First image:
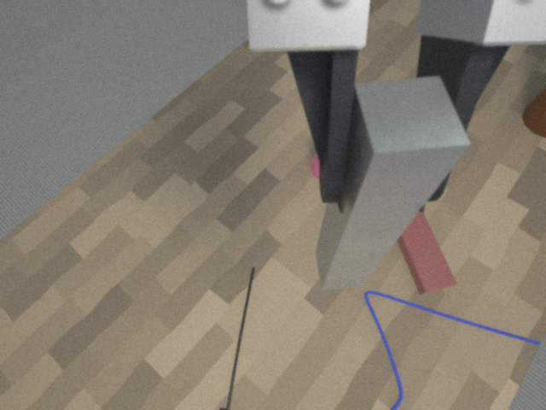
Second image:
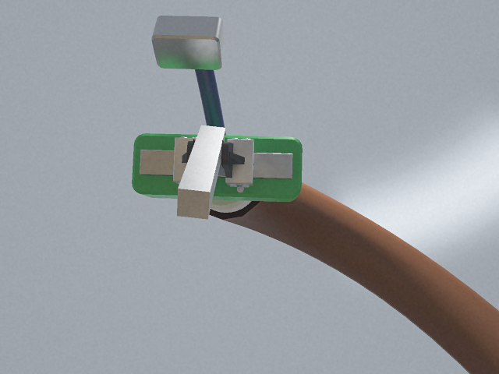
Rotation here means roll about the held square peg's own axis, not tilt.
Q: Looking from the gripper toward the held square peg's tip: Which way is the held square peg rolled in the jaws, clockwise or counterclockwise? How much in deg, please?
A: Counterclockwise, 5 deg
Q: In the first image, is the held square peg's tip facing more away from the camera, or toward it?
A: Away
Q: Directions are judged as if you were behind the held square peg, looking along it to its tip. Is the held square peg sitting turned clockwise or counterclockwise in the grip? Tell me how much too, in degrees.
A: Counterclockwise, 5 deg
